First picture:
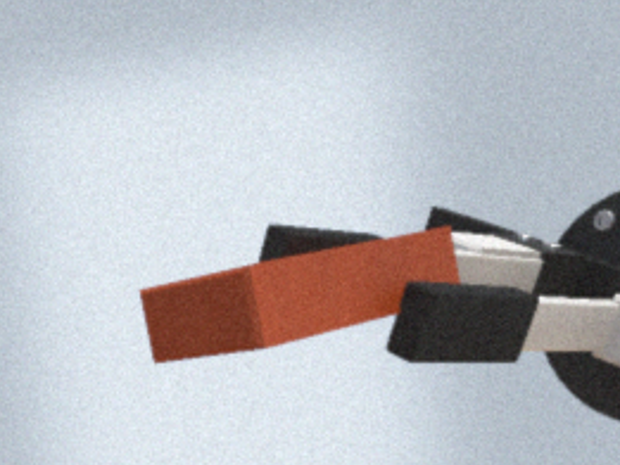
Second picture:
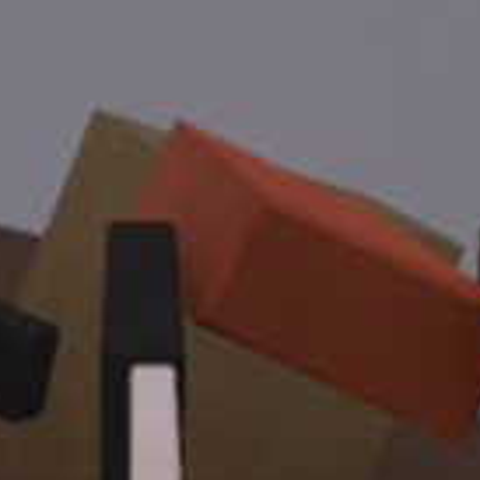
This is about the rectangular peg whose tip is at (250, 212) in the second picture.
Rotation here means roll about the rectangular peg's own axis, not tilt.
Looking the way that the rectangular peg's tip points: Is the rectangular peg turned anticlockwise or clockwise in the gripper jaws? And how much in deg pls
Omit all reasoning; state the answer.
Clockwise, 25.8°
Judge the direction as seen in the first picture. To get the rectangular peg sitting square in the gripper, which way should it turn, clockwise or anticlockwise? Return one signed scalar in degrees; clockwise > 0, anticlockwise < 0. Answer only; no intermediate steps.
+25.8
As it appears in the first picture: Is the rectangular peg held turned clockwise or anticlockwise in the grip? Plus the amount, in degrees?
Anticlockwise, 25.8°
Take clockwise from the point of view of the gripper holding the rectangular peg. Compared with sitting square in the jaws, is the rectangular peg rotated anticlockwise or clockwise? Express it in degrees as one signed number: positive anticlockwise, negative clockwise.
-25.8
